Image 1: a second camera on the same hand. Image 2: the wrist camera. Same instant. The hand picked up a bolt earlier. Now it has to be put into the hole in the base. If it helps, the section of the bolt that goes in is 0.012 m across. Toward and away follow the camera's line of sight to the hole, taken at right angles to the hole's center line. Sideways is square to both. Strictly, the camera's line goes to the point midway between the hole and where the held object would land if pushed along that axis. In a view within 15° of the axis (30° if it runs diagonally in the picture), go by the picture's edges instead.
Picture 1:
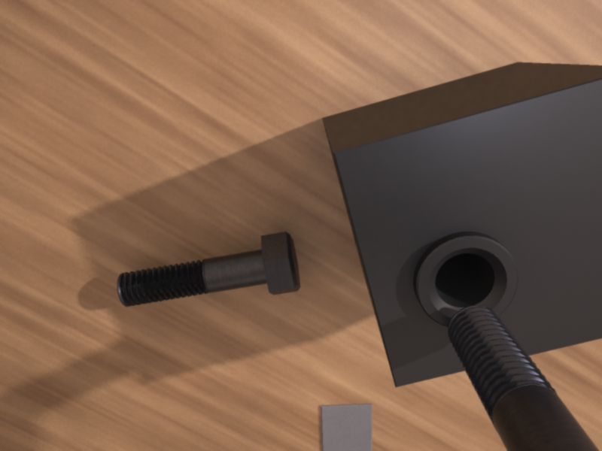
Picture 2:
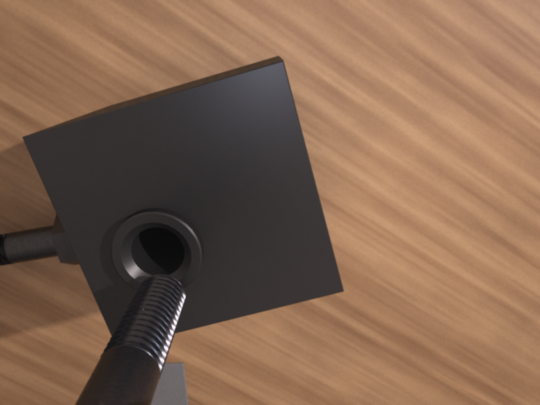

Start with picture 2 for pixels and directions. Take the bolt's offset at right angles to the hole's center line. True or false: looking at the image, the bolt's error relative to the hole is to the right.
True
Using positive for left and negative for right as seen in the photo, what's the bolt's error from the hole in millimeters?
-5.5 mm
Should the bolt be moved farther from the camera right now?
No
